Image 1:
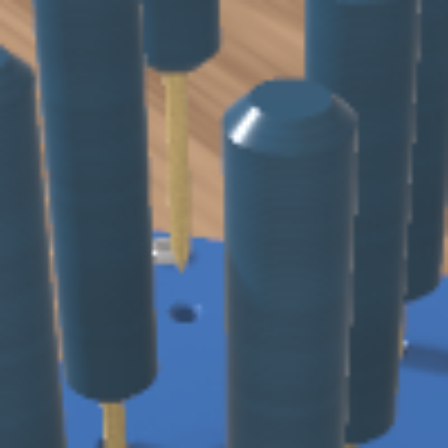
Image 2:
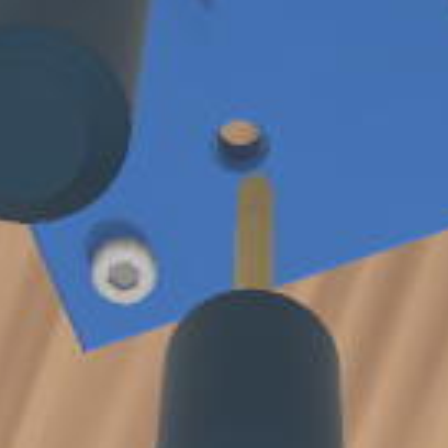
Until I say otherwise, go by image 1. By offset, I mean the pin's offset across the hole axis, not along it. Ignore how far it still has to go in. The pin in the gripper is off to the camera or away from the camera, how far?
To the camera, 1.5 mm.
